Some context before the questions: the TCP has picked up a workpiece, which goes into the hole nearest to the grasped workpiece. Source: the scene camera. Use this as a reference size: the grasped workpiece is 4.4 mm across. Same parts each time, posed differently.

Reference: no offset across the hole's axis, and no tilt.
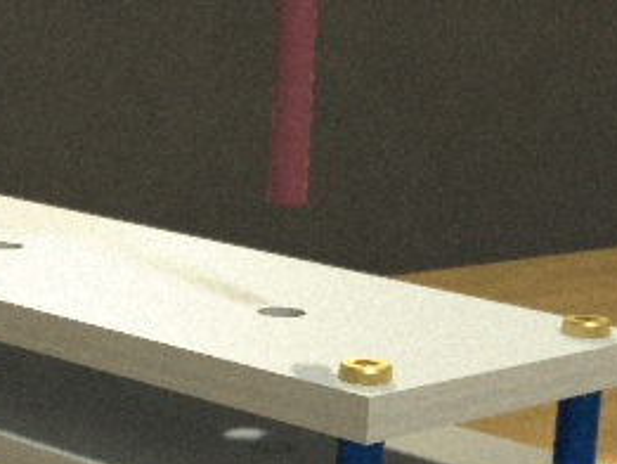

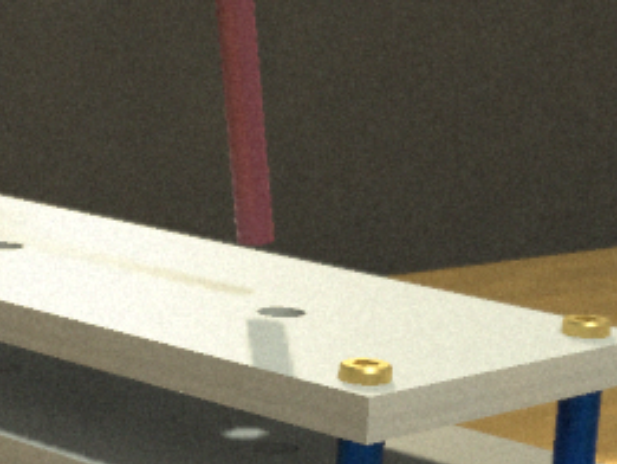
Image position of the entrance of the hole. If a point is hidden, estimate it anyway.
(281, 312)
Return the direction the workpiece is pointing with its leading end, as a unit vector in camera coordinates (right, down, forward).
[0.11, 0.92, 0.37]

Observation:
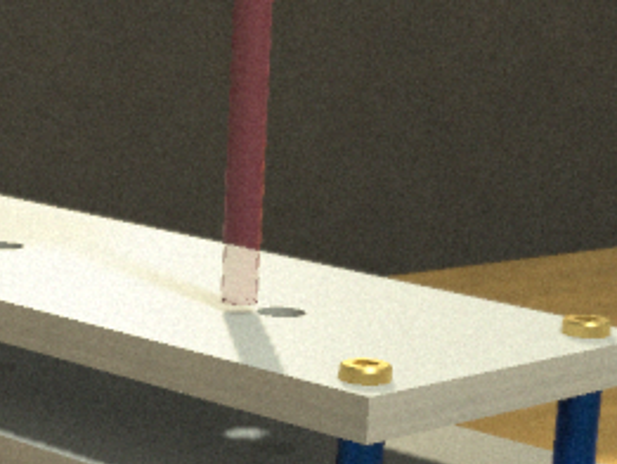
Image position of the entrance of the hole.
(281, 312)
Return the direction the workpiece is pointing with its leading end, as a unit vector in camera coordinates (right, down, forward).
[-0.03, 0.95, 0.31]

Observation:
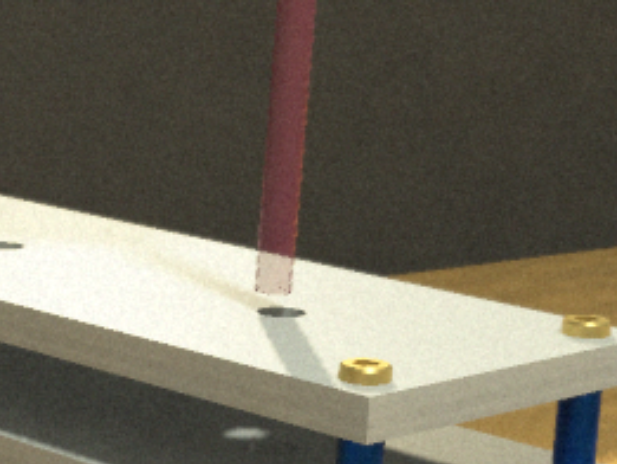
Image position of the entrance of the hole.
(281, 312)
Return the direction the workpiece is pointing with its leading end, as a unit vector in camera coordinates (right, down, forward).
[-0.06, 0.95, 0.31]

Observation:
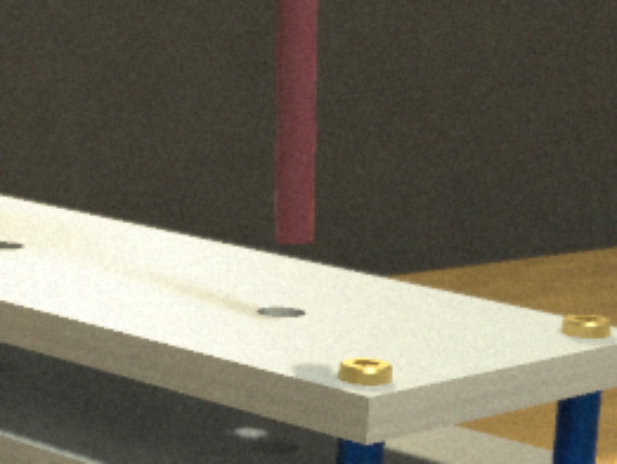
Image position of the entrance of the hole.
(281, 312)
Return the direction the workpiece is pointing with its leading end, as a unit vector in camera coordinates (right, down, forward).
[0.02, 0.94, 0.33]

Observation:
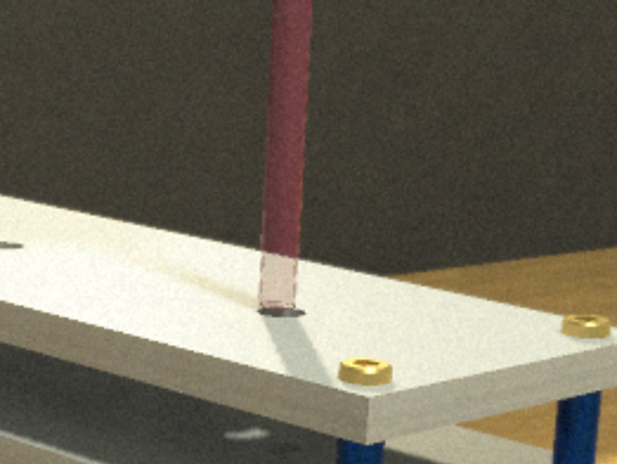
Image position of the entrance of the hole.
(281, 312)
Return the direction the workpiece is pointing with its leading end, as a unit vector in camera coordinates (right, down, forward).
[-0.03, 0.95, 0.31]

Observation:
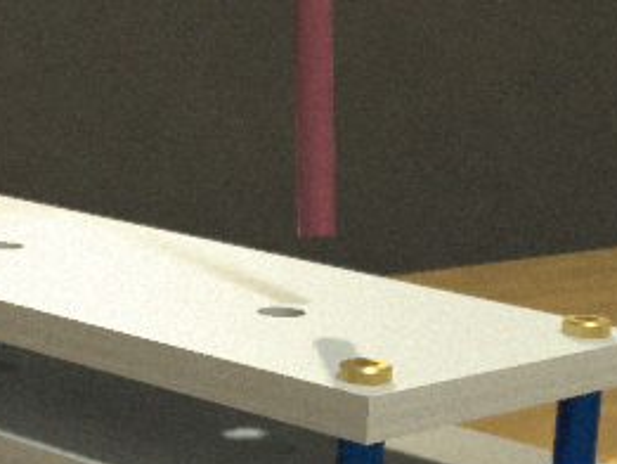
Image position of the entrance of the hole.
(281, 312)
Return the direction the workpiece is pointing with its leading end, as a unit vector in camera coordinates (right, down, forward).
[0.03, 0.99, 0.14]

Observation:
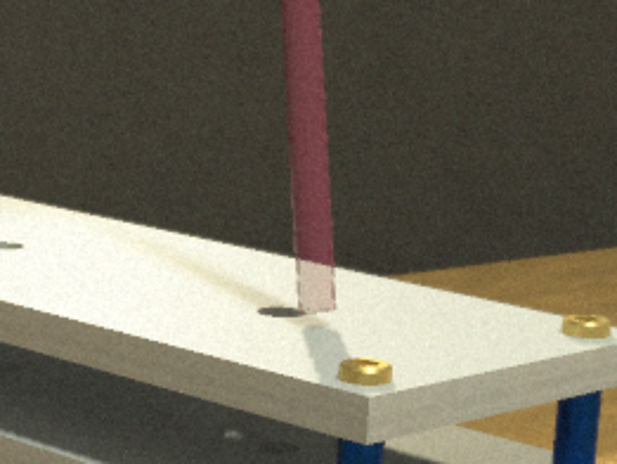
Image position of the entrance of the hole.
(281, 312)
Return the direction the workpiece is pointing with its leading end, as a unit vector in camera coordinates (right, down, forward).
[0.05, 1.00, -0.02]
